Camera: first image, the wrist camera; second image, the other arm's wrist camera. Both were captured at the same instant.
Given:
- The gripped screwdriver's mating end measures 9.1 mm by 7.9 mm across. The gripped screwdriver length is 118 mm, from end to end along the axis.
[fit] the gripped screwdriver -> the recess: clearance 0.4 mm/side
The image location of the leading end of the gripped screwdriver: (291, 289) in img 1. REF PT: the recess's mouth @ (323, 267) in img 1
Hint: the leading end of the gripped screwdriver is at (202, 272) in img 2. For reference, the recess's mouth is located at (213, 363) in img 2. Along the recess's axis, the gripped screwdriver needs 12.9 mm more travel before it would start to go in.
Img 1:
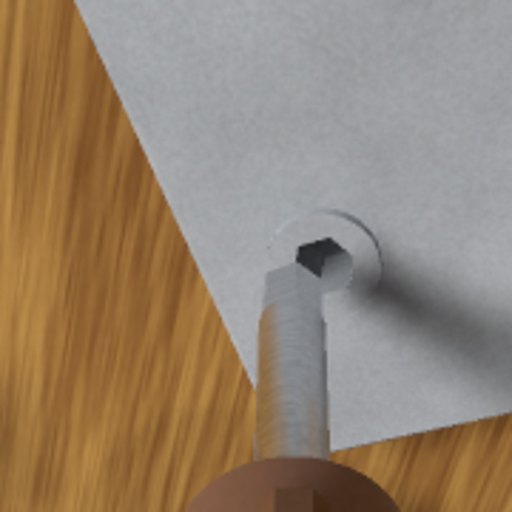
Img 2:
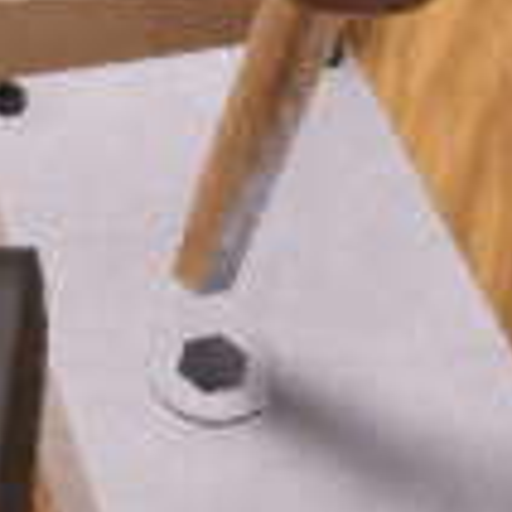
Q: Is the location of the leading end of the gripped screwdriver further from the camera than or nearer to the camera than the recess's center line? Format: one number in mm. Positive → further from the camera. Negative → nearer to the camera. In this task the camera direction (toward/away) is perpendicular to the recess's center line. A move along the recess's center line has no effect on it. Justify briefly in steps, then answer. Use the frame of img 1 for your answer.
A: Img 1: tip at (291, 289), recess at (323, 267)
Img 2: tip at (202, 272), recess at (213, 363)
Let g be the gap along the axis, d the offset away from img 1's camera, and s the offset to the right in img 1
s ≈ -4.0 mm
In img 1 it looks 3.7 mm out along the axis: 0.53 g + 0.85 d + 0.02 s = 3.7
In img 2 it looks 10.6 mm out along the axis: 0.59 g - 0.8 d = 10.6
Solving: g = 13.0 mm, d = -3.7 mm
Final answer: -3.7

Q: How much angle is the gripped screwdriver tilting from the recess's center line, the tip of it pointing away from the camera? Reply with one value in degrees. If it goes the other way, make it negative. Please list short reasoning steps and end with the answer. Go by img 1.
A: If it were straight, the gripped screwdriver would be seen about 33° from end-on
It's seen about 30° from end-on
Its rear end leans 33 - 30 = 3° nearer to the camera, so its tip points further from the camera
Final answer: 3

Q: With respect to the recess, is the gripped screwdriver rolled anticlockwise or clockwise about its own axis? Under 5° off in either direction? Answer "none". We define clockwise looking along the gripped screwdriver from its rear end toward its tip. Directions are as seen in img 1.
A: none
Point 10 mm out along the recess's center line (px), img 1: (316, 305)
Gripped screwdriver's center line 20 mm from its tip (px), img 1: (292, 370)
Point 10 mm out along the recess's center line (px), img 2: (224, 316)
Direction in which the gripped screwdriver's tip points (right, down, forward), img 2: [-0.28, 0.72, 0.63]
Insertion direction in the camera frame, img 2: [-0.17, 0.71, 0.68]
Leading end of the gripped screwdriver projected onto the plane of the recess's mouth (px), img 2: (188, 334)
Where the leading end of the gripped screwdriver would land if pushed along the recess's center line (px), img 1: (301, 239)
